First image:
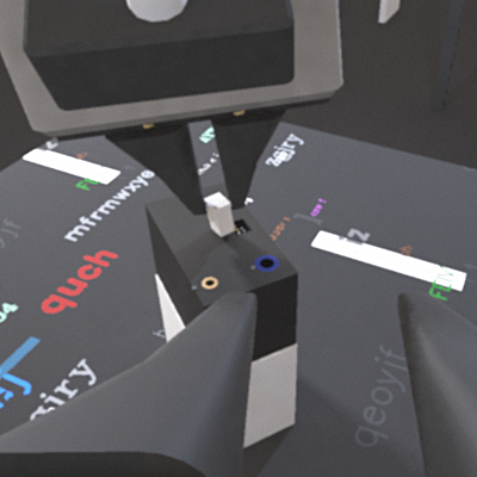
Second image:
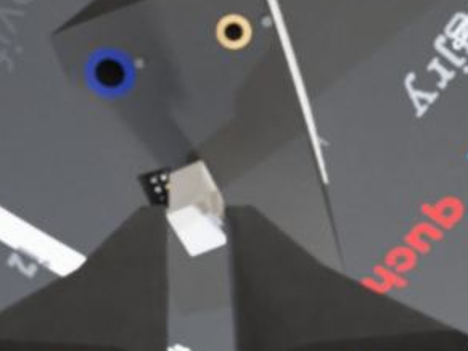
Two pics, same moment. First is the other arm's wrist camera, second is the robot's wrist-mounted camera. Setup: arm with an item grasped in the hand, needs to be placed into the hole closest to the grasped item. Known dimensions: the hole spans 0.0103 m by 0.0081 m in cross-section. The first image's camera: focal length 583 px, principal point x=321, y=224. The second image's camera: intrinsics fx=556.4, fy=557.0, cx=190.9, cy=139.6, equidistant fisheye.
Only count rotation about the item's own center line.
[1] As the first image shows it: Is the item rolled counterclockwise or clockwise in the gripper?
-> counterclockwise
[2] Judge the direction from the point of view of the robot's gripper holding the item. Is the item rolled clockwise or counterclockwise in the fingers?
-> counterclockwise
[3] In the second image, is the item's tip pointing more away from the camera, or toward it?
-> away
